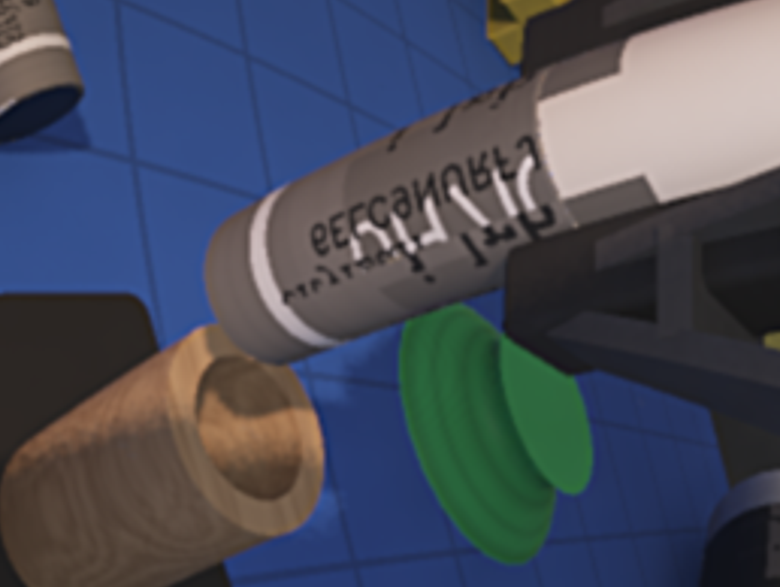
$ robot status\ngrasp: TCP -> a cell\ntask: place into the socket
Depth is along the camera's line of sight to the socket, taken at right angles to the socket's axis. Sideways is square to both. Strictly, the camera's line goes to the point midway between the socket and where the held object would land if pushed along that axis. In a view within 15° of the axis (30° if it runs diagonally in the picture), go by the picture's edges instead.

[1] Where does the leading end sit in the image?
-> (266, 287)

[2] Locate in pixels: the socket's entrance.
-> (251, 426)

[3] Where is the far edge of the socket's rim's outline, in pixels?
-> (289, 402)

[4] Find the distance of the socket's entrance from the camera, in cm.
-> 9.8 cm

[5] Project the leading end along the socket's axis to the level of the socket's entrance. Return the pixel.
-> (184, 336)

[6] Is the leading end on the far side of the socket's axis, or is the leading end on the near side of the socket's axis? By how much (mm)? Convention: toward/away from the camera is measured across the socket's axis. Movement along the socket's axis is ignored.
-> Near side, 3 mm

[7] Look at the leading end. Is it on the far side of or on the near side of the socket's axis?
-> Near side

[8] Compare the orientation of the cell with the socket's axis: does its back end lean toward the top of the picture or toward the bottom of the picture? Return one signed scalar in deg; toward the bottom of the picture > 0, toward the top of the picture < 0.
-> 4

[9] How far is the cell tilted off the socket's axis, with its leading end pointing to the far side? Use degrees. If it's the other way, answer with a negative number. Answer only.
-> 10

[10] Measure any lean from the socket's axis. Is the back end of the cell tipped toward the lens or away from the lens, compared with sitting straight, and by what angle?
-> Toward the lens, 10°

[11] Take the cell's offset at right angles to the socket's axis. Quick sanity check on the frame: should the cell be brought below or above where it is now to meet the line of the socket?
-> Below

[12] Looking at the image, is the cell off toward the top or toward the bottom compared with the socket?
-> It's off toward the top of the image.

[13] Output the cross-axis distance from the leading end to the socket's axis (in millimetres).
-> 11 mm
